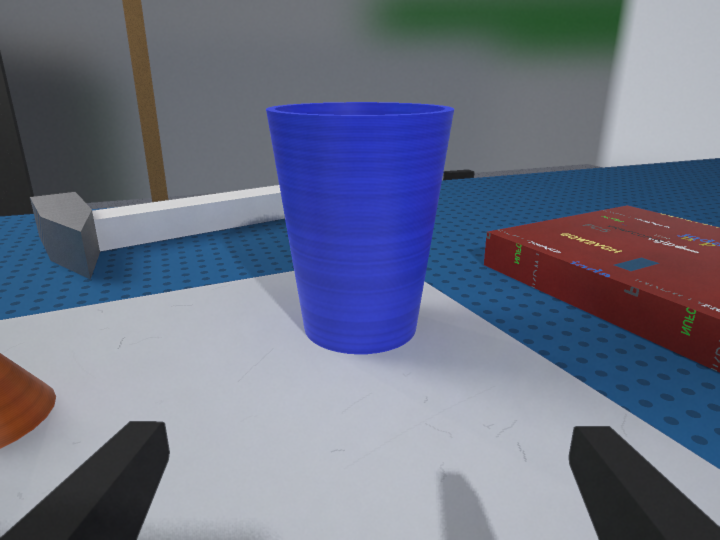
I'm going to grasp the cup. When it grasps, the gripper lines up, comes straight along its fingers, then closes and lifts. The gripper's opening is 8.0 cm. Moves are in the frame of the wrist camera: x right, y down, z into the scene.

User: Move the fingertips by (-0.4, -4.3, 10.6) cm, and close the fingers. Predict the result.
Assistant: A finger catches its edge, and pushes it aside.
